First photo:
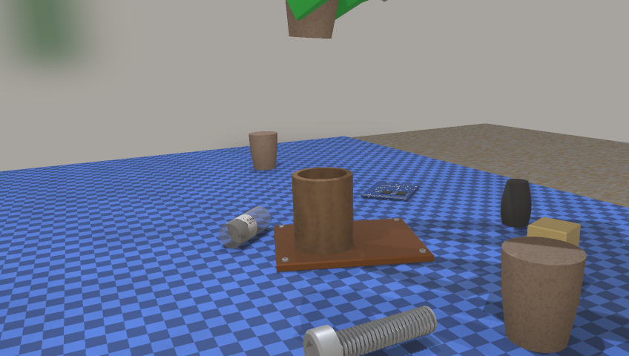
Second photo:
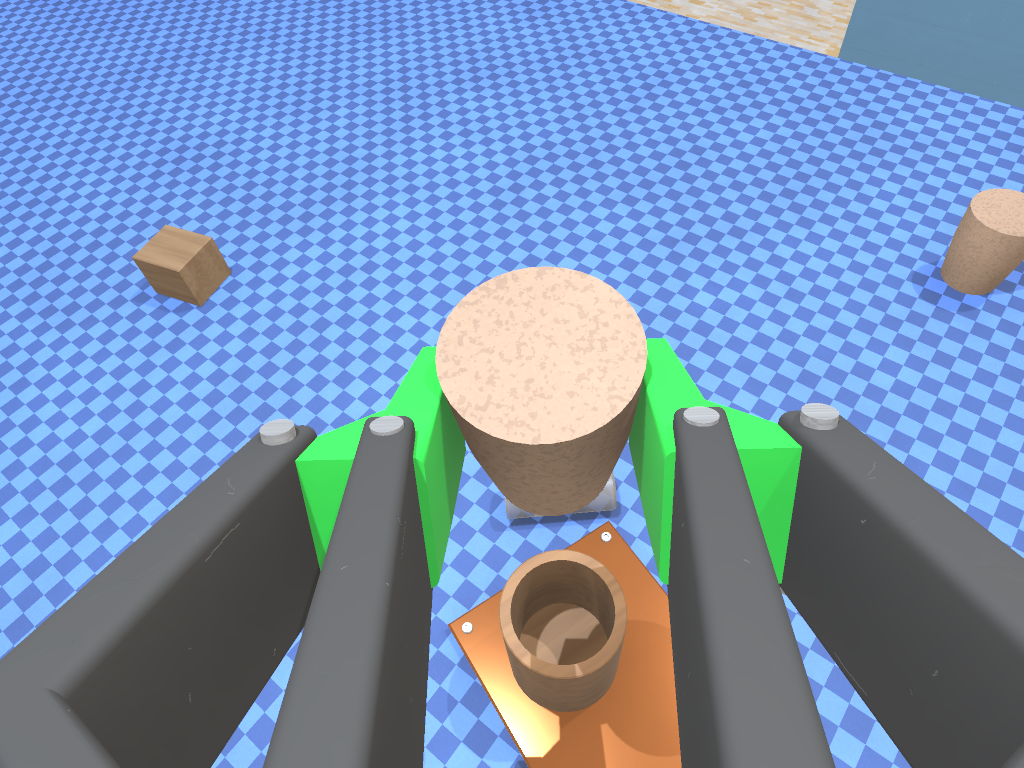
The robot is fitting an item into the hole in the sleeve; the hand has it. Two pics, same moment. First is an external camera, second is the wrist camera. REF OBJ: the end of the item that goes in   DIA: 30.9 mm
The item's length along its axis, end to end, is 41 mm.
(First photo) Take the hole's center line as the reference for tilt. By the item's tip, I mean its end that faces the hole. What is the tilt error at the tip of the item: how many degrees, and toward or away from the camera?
4° away from the camera
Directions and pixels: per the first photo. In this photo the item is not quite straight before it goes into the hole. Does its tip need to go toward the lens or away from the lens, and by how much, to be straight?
Toward the lens, 4°
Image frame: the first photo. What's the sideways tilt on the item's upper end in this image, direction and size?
Right, 4°
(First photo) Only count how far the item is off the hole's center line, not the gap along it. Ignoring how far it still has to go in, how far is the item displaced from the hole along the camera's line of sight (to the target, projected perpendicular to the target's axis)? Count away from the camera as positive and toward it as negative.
+0.9 mm
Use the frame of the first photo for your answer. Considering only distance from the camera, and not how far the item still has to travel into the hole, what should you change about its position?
Move it closer to the camera
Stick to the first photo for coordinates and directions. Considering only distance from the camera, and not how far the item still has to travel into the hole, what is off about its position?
It is too far from the camera
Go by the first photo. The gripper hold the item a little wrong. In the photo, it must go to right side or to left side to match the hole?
Right side
